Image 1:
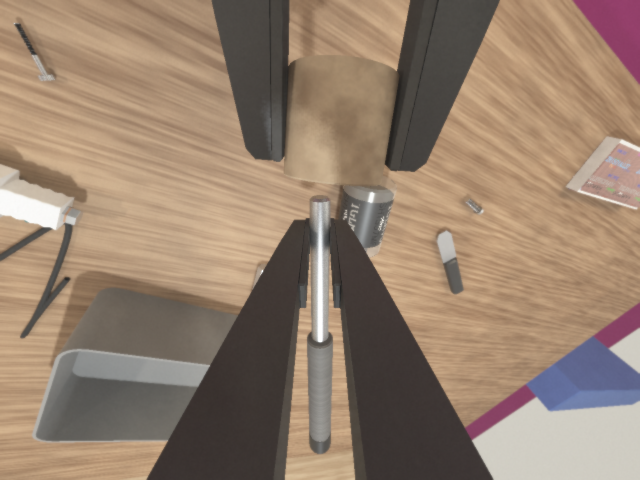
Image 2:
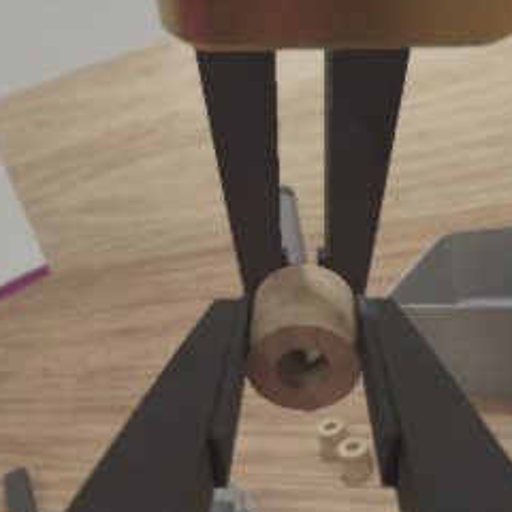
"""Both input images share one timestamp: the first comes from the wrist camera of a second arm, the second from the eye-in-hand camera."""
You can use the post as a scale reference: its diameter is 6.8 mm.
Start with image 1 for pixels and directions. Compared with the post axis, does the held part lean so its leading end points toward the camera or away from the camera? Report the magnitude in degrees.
Toward, 4°
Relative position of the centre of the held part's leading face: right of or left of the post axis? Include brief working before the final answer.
Leading end at x=332, y=178, post at x=320, y=196
Gap along the axis ≈ 11.5 mm
Pushed straight on, it lands at x=331, y=237
Its miss has a component of 10.8 px right
Scale that way ≈ 3.86 px/mm
Offset = 10.8 / 3.86 = 2.8 mm
Answer: Right
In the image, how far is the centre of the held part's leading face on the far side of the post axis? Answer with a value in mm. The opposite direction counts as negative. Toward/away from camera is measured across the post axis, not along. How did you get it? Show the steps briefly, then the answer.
Image 1: leading end at x=332, y=178, post at x=320, y=196
Image 2: leading end at x=304, y=306, post at x=309, y=403
Let g be the gap along the axis, d the offset away from image 1's camera, and s the offset to the right in image 1
s ≈ 2.8 mm
In image 1 it looks 3.2 mm out along the axis: 0.97 g + 0.24 d = 3.2
In image 2 it looks -16.9 mm out along the axis: 0.67 g + 0.73 d - 0.09 s = -16.9
Solving: g = 11.6 mm, d = -33.4 mm
Answer: -33.4
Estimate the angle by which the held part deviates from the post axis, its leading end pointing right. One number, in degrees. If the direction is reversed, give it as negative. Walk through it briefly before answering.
Leading end at x=332, y=178
10 mm back along its center line: x=338, y=118
If it were straight, that would be at x=333, y=118
The difference has a component of 5.5 px right
At about 5.95 px/mm, that's 5.5 / 5.95 = 0.9 mm
Its back end leans asin(0.9 / 10) = 5° that way, so its leading end points left
Answer: -5
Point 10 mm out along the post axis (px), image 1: x=320, y=164
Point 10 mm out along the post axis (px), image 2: x=314, y=435
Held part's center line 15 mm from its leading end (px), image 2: x=303, y=363
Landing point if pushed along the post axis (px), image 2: x=299, y=274
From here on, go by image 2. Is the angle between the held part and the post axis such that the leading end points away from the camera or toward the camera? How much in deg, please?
Toward, 4°
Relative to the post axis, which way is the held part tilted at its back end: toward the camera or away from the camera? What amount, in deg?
Away, 4°
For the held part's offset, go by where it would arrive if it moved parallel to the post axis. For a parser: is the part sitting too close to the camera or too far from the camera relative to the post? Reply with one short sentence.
It is too close to the camera.
